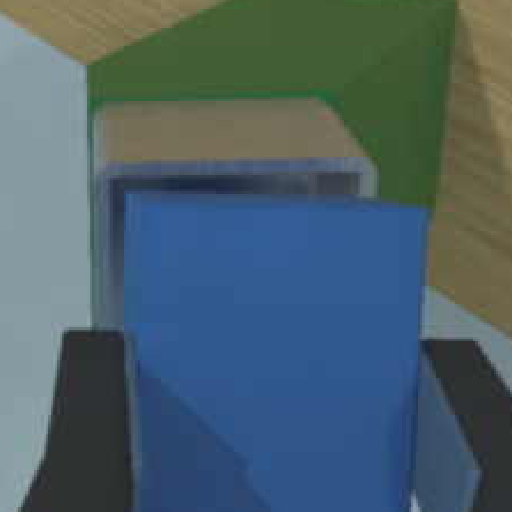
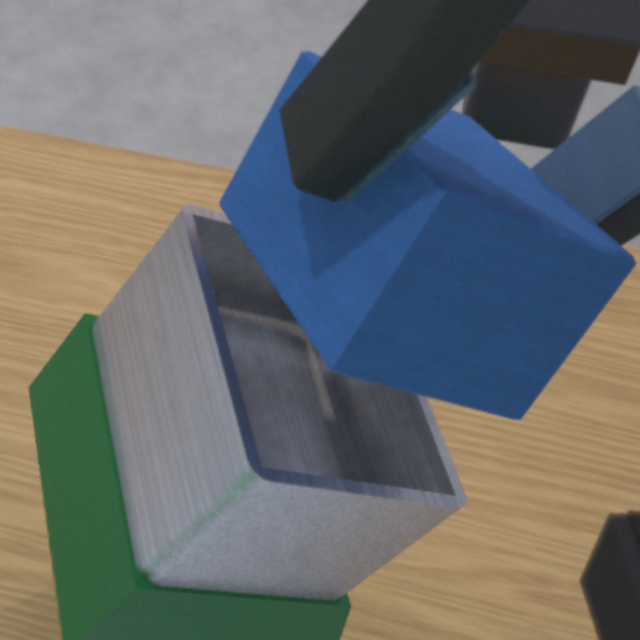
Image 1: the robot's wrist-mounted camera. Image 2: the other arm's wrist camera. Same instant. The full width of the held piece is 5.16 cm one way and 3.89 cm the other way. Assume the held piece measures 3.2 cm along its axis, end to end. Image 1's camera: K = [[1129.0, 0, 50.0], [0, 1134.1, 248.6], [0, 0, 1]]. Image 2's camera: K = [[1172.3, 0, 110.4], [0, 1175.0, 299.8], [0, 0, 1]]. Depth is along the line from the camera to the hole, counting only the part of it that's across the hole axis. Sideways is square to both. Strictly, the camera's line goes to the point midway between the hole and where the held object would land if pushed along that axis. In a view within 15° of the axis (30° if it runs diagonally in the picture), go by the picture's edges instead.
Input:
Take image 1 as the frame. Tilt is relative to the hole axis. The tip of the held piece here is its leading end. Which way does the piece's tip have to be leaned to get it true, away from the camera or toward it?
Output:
Toward

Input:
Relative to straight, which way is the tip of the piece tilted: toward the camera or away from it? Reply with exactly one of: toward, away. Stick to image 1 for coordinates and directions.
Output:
away

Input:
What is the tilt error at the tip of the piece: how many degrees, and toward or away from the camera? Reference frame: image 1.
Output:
17° away from the camera

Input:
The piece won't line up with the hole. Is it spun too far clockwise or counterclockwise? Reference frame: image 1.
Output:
It's spun 3° too far clockwise.

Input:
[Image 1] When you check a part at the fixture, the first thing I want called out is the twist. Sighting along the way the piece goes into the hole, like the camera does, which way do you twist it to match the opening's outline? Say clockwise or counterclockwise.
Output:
counterclockwise

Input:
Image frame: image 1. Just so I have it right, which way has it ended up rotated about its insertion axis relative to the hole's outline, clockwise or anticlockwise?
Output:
Clockwise

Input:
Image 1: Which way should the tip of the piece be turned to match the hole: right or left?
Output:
Right

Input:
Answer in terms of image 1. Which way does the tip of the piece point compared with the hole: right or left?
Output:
Left
